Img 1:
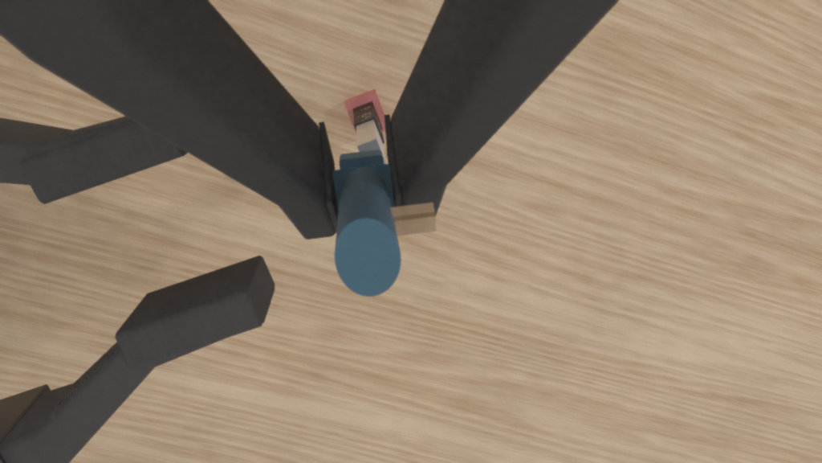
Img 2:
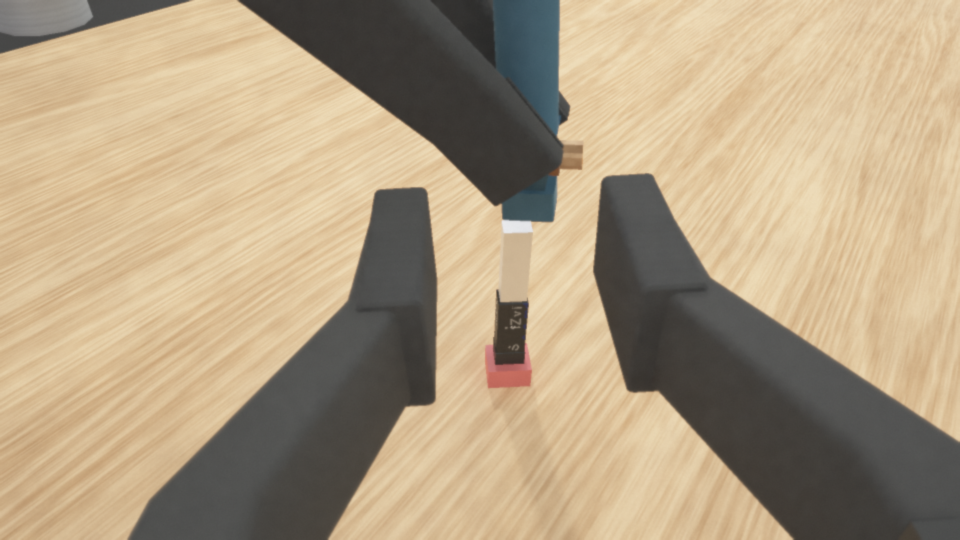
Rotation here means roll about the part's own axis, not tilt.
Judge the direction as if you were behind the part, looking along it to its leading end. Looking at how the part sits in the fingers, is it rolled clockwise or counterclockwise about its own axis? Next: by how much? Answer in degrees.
0°
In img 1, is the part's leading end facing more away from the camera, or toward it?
away
